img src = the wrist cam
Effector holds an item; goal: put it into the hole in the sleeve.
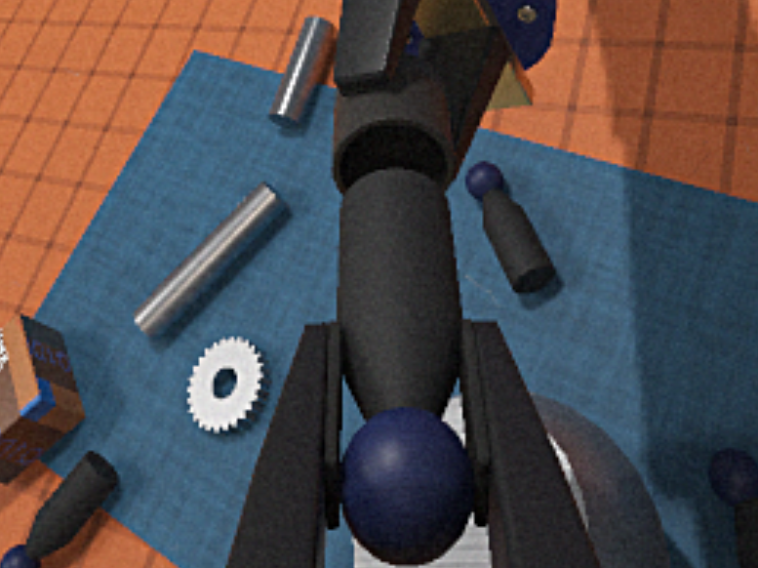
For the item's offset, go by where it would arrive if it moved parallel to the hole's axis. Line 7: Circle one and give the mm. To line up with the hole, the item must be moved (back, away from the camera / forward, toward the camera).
Back, away from the camera, 8.6 mm
